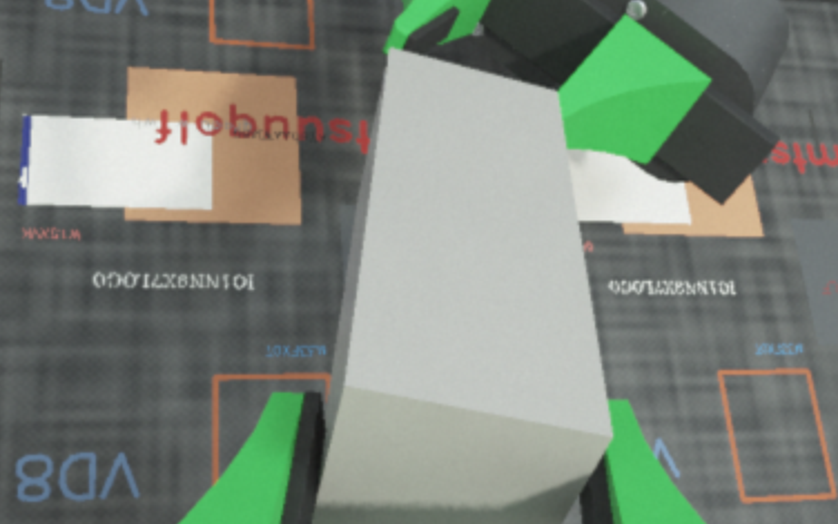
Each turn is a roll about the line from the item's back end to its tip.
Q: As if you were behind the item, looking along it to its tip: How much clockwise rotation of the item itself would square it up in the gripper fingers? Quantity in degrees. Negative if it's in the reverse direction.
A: -14
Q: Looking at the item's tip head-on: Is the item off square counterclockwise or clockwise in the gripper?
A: Counterclockwise
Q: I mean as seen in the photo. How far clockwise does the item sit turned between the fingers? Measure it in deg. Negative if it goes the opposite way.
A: 14
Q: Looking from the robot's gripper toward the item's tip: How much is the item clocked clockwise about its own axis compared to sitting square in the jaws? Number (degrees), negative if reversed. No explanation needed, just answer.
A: 14
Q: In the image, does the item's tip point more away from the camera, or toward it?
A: Away
